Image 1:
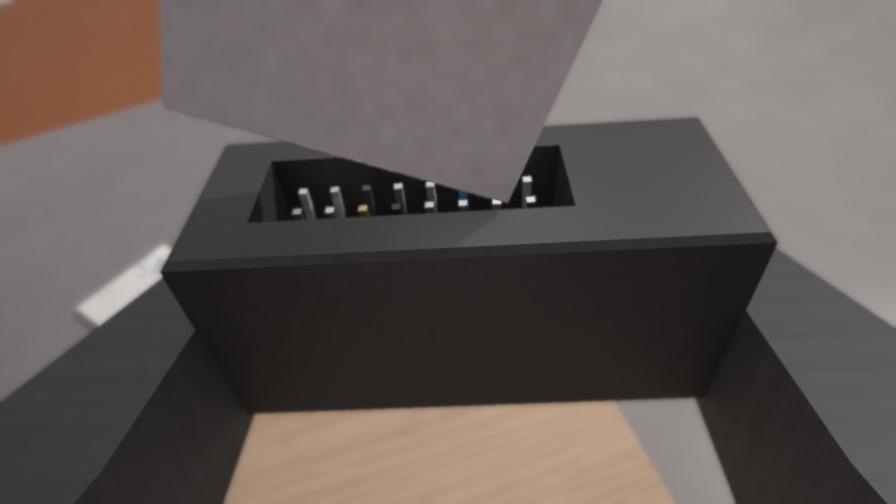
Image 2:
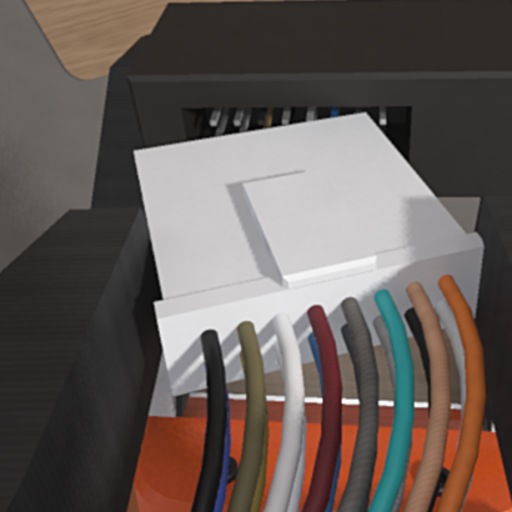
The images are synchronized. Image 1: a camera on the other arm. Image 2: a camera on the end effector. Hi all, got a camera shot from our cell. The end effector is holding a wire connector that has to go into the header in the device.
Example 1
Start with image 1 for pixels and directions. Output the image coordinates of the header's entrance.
(411, 181)
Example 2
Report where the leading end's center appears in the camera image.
(352, 134)
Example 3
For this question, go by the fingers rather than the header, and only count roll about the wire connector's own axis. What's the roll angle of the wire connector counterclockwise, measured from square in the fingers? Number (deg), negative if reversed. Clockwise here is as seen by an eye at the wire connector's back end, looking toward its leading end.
-1
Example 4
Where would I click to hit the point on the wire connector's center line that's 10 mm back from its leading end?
(379, 16)
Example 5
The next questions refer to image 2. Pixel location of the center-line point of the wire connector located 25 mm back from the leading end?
(322, 299)
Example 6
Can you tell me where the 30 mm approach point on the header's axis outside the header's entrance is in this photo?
(269, 323)
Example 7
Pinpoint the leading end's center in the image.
(256, 161)
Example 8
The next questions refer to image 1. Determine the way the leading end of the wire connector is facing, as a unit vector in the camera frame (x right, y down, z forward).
[-0.30, 0.72, 0.62]
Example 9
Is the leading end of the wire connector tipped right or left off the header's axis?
left
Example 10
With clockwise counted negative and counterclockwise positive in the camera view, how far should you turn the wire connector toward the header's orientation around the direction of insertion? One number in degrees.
+2°
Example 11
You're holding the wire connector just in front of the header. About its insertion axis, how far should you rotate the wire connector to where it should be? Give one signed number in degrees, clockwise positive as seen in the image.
-2°
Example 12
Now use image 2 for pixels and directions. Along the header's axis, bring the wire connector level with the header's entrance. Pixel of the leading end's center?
(261, 138)
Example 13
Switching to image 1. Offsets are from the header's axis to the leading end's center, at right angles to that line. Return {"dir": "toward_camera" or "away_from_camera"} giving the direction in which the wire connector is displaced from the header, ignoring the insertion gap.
{"dir": "away_from_camera"}
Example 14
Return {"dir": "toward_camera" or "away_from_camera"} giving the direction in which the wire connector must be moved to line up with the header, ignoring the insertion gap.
{"dir": "toward_camera"}
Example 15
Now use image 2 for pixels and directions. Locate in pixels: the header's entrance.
(297, 139)
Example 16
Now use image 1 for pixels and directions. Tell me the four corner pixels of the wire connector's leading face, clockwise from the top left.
(204, 65), (501, 152), (506, 205), (163, 110)
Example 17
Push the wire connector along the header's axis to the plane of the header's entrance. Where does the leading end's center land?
(363, 183)
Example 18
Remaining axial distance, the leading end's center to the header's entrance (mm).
5.1 mm
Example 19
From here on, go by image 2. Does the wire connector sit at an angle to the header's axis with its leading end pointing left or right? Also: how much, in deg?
left, 20°
